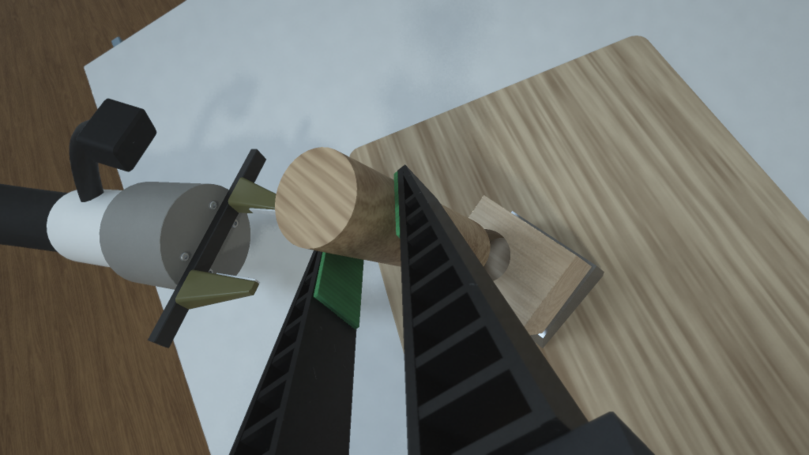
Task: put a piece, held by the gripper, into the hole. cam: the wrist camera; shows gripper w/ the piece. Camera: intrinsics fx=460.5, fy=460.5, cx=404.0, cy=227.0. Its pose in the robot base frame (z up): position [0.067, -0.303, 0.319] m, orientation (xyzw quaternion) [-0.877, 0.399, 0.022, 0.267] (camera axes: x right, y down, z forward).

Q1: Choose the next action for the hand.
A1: It's lined up and straight, so slide it straight in.
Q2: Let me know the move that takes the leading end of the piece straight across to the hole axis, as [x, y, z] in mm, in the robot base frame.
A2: [0.0, 0.0, 0.0]
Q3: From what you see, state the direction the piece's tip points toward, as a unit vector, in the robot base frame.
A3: [0.36, 0.00, -0.93]
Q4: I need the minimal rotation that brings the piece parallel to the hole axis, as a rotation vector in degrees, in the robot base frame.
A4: [0, 0, 0]
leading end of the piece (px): [461, 248]
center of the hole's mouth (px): [483, 255]
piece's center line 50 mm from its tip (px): [412, 231]
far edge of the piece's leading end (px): [436, 239]
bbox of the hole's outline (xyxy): [458, 229, 510, 282]
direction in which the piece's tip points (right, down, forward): [0.48, 0.17, 0.86]
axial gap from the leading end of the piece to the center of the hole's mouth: 32.3 mm
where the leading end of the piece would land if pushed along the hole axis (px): [484, 255]
